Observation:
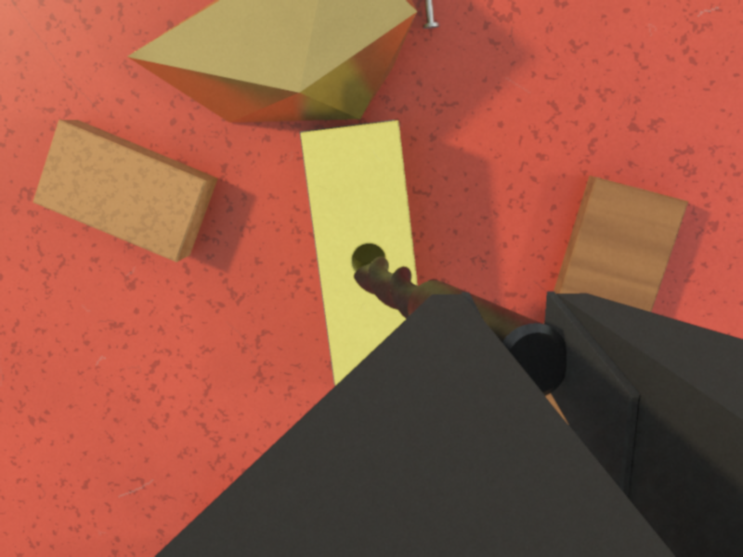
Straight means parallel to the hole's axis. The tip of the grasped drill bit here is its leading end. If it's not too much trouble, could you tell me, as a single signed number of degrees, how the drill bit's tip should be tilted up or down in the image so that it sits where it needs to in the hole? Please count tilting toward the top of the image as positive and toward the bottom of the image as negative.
+3°

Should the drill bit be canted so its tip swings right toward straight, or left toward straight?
Right

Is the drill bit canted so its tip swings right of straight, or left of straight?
Left

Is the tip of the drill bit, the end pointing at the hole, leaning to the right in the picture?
No
